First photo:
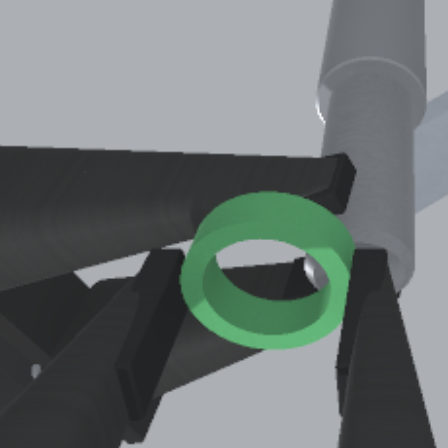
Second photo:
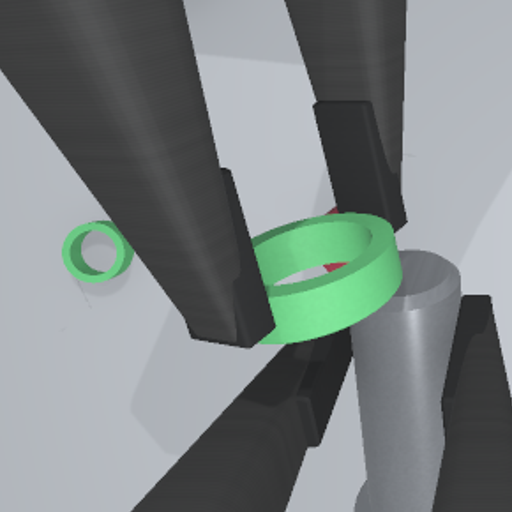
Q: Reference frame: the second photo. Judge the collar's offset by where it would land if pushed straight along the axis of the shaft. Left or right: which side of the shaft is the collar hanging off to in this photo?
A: left
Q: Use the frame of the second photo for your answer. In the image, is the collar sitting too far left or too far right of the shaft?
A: Left
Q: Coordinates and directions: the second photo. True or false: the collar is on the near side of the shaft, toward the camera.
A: True
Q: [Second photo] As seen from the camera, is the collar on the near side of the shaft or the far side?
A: near
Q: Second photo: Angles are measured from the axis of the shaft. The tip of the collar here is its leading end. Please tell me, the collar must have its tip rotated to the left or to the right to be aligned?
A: To the left.
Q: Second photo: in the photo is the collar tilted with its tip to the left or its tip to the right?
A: right
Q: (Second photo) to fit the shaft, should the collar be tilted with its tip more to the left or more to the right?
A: left
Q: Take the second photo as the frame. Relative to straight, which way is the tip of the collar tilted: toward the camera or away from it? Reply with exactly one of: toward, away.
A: toward
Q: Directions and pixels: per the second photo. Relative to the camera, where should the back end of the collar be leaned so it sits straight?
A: Toward the camera
